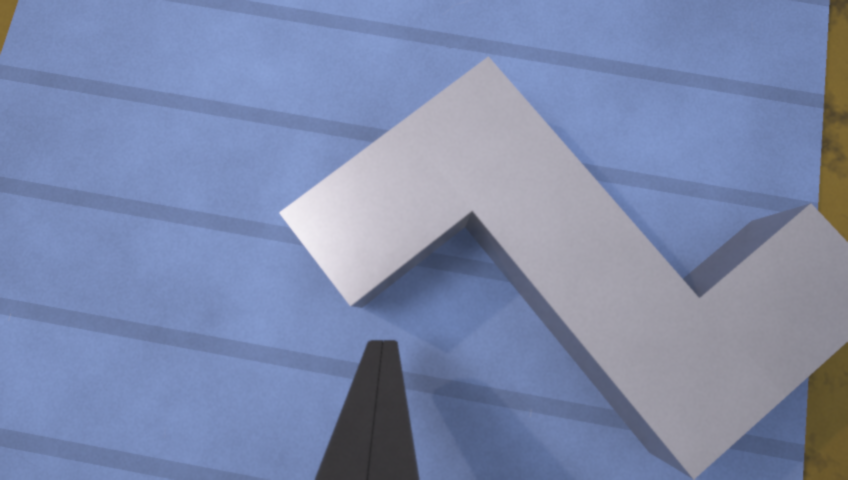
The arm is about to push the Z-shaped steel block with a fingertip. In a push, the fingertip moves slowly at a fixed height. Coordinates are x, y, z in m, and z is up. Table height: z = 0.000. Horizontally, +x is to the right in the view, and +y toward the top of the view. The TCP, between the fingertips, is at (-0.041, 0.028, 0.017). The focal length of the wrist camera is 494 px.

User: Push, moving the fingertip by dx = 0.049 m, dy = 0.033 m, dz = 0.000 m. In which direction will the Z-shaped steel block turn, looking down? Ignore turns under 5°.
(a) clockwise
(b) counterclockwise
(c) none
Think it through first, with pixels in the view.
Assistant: The push goes from (384, 353) to (576, 222).
In the view, it goes mostly right.
The center of mass is at (570, 259). Projected to the push's height, it's at (577, 256).
The push's line passes above the center of mass.
Pushing right, above the center of mass, turns it clockwise.
Answer: a
